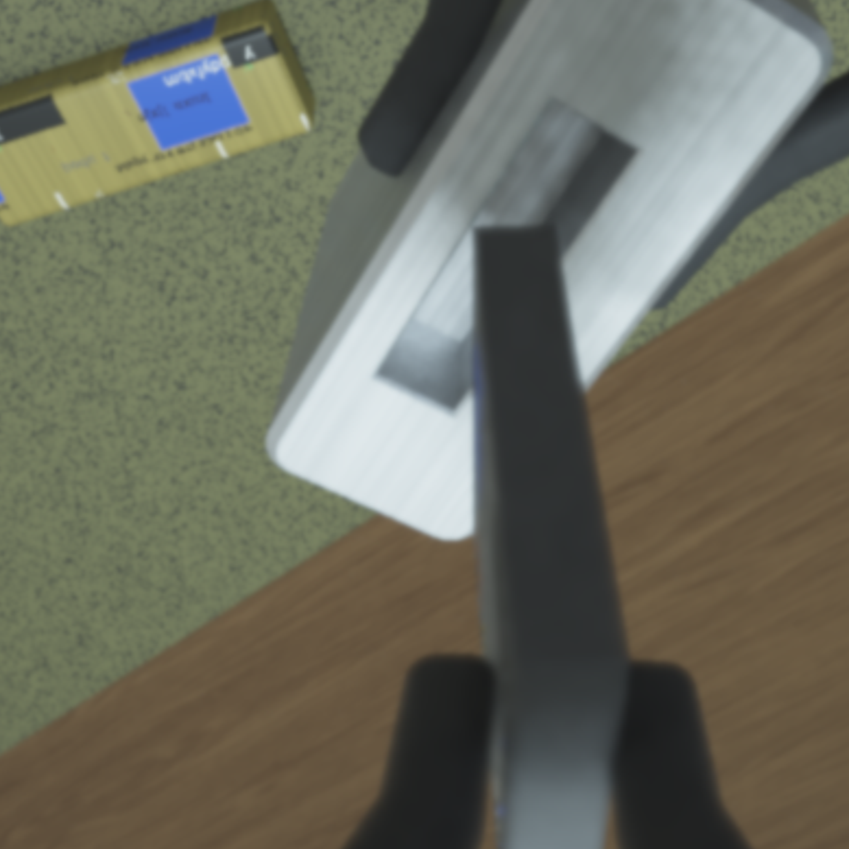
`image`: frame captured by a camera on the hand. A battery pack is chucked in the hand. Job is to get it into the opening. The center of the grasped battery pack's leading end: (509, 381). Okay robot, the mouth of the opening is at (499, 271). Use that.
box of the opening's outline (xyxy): [375, 102, 639, 414]
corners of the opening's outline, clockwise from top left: (553, 102), (639, 152), (454, 414), (375, 376)
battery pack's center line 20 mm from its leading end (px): (527, 544)
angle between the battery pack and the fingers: 27.4°
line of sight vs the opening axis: 30.0°
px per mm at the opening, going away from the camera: 8.1
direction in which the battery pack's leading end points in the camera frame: [-0.10, -0.70, 0.71]
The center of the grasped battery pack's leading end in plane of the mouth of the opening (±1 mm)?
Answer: no
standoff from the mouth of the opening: 24.3 mm
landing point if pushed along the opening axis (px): (512, 251)
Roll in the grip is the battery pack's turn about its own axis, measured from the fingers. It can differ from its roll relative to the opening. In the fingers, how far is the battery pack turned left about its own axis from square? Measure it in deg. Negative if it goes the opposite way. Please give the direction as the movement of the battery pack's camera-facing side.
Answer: -0.4
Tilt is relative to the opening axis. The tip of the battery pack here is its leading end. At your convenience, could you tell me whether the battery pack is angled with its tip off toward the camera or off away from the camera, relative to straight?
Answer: Toward
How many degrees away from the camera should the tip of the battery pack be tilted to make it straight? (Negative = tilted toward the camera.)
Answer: 6.6°
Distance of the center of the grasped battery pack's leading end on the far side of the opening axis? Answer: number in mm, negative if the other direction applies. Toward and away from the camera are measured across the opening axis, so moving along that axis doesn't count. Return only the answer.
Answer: -2.5
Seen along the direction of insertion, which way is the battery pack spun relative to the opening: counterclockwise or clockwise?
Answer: It's spun counterclockwise.
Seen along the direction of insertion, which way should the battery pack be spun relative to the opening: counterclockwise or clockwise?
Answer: It should be spun clockwise.
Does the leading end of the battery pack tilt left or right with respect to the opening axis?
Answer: left
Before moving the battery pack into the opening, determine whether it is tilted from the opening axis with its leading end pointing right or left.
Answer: left
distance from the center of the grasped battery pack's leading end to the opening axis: 2.8 mm
